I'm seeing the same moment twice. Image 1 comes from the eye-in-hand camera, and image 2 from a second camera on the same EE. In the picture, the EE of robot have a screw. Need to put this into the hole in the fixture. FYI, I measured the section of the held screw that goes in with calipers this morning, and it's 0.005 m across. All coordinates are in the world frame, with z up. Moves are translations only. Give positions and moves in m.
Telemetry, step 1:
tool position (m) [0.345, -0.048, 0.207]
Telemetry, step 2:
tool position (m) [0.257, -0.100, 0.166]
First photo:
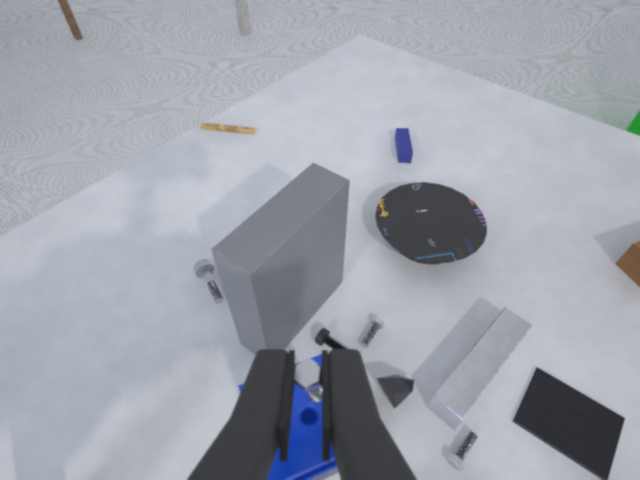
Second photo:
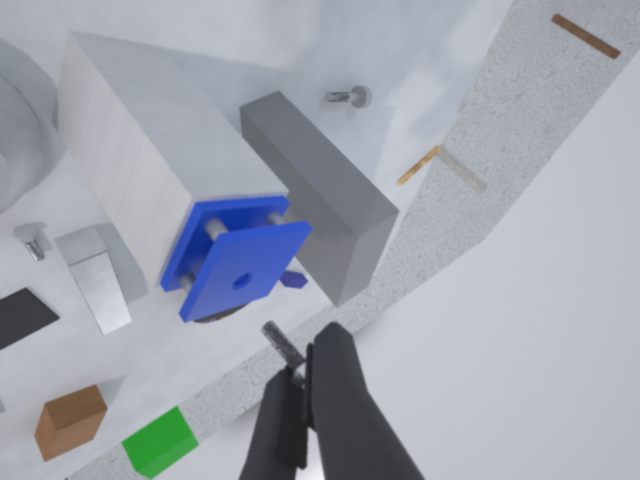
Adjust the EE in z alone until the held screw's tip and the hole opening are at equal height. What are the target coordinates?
[0.257, -0.100, 0.150]
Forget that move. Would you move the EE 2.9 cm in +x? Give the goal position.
[0.286, -0.100, 0.166]
